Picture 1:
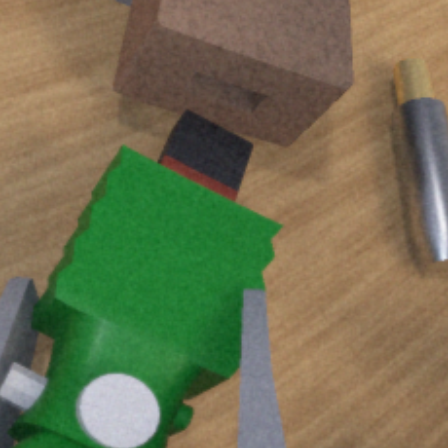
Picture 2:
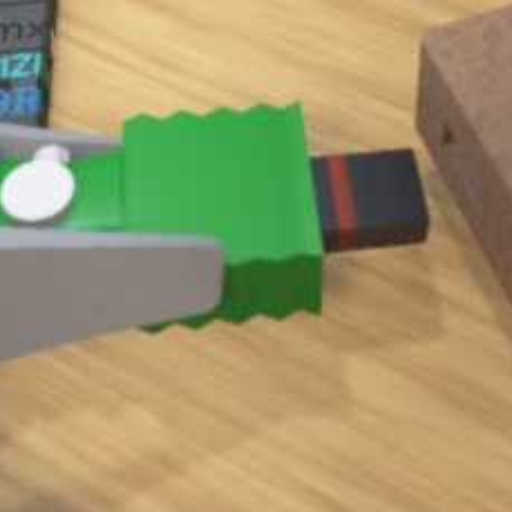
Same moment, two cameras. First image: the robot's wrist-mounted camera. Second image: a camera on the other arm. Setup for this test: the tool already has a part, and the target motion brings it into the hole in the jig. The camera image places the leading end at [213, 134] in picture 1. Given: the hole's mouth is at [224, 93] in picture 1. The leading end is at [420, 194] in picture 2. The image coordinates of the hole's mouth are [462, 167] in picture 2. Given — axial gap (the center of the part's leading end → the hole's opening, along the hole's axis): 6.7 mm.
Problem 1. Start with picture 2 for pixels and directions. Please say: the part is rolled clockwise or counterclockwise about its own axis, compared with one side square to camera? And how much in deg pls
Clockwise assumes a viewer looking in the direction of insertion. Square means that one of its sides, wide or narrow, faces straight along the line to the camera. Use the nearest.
counterclockwise, 34°
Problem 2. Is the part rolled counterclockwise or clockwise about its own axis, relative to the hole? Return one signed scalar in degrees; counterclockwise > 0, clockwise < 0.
+1
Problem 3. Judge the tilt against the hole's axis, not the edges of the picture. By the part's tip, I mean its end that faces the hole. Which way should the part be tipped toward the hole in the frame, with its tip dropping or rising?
rising
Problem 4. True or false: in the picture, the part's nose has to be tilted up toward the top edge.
True
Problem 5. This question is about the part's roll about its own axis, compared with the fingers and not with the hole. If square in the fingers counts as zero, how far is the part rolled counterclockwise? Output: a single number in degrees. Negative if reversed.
-28
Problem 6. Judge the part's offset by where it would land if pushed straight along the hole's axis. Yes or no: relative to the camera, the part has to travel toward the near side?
Yes
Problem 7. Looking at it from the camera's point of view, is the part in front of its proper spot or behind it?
behind
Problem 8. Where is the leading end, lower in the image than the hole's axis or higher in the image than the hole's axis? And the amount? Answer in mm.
lower, 2 mm
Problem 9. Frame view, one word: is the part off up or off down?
down
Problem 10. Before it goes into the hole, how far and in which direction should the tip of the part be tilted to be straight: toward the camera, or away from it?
5° away from the camera
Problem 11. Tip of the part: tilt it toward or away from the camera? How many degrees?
Away, 5°
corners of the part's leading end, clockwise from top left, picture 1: [187, 109], [252, 142], [238, 158], [175, 126]
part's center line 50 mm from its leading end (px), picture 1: [109, 394]
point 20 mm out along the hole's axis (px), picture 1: [214, 193]
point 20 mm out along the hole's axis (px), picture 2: [337, 209]
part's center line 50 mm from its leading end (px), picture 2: [81, 227]
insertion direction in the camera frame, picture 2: [0.94, -0.27, 0.23]
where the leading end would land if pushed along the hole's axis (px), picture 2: [460, 180]
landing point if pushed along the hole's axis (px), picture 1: [216, 103]
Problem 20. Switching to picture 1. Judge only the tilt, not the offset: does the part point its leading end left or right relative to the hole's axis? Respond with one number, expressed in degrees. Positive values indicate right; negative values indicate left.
+11
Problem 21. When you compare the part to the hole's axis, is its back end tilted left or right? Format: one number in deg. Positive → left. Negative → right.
+11
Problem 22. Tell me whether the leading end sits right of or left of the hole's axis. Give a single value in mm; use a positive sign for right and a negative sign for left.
-1
